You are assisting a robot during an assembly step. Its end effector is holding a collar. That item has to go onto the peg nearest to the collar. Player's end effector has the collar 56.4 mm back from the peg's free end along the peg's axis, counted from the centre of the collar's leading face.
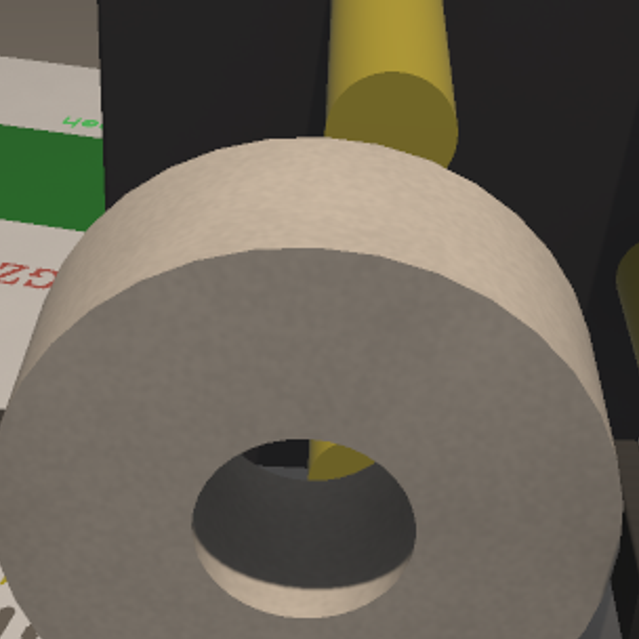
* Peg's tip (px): [391, 135]
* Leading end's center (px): [311, 399]
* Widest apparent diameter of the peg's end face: 133 px
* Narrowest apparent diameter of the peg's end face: 124 px
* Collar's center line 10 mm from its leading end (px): [307, 470]
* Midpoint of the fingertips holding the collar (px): [307, 459]
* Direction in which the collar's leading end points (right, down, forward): [0.04, -0.58, 0.81]
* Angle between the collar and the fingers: 1°
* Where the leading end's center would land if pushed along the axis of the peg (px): [325, 121]

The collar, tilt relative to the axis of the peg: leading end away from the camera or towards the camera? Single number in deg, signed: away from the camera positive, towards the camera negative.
0

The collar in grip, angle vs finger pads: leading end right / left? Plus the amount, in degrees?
0°

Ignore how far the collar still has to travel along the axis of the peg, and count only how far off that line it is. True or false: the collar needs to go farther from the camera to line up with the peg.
True

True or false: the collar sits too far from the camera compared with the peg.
False
